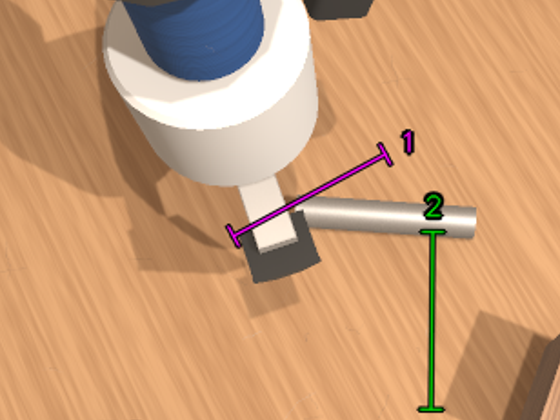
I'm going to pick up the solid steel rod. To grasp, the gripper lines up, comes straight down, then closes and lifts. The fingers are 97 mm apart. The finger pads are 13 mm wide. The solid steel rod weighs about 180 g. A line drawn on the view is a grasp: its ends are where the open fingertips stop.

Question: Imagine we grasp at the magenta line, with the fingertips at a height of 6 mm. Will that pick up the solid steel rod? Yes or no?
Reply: No
